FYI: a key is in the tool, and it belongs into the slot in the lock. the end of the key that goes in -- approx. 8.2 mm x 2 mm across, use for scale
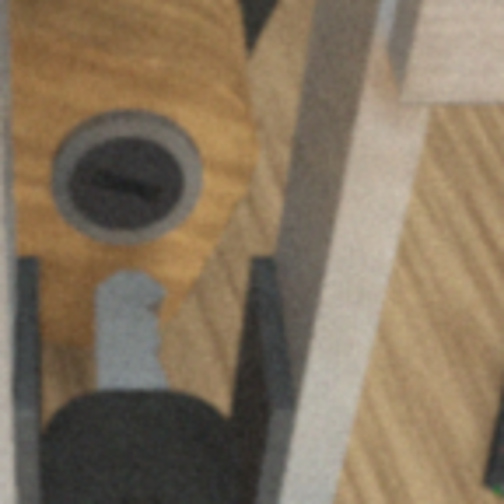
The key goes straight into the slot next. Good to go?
No. Roll the key 19° clockwise, as seen from its back end. Then guide it straight in.
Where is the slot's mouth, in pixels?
(126,185)
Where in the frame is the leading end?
(130,277)
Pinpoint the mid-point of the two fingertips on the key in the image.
(138,491)
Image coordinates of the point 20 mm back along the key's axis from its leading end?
(136,404)
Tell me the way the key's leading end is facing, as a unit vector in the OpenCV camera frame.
[0.00, -0.80, 0.61]
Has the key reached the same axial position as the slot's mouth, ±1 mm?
no
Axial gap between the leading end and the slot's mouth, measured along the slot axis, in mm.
16.7 mm
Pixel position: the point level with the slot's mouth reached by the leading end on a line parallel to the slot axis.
(126,184)
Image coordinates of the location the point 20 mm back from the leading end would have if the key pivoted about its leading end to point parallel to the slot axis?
(136,404)
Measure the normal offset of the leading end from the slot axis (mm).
0.1
